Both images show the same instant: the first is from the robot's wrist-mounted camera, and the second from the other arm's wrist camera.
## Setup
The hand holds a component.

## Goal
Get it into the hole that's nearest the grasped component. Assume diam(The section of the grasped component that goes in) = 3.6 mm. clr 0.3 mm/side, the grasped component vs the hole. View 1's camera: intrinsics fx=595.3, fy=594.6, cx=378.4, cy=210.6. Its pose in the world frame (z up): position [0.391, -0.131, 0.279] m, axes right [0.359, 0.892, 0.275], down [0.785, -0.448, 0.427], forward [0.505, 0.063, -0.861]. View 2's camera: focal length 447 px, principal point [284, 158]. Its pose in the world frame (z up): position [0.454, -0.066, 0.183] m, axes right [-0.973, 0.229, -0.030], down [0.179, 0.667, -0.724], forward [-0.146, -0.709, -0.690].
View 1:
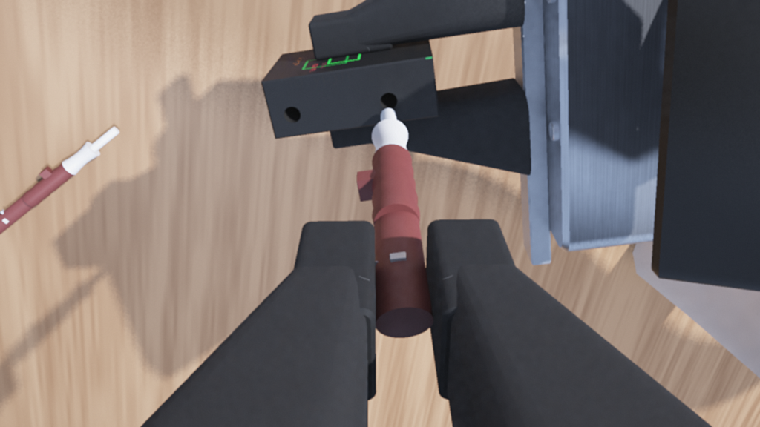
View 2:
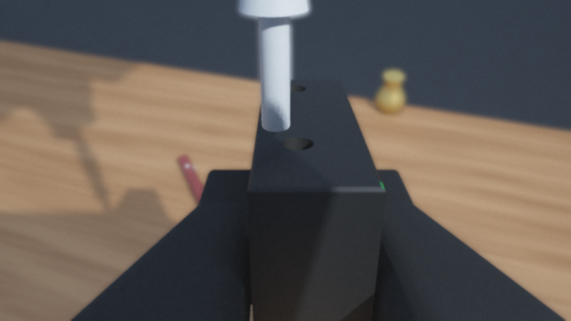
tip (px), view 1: [388, 115]
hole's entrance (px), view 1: [388, 101]
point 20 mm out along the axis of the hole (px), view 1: [387, 128]
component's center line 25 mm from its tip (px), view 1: [391, 154]
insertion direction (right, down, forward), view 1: [0.03, -0.46, 0.89]
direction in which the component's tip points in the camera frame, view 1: [-0.01, -0.46, 0.89]
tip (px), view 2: [275, 126]
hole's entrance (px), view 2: [297, 143]
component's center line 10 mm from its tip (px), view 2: [274, 48]
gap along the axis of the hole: 2 mm
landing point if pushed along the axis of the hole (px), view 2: [276, 141]
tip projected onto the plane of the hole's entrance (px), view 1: [388, 112]
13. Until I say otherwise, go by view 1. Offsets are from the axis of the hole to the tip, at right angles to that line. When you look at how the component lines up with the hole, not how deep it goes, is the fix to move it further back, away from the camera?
No
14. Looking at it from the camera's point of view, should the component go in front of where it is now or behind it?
front
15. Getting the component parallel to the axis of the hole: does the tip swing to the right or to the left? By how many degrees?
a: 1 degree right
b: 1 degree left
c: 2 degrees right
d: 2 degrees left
c
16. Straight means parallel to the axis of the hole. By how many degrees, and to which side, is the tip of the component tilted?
2° to the left
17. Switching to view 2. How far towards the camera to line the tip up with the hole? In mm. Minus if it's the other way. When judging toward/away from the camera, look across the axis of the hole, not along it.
1
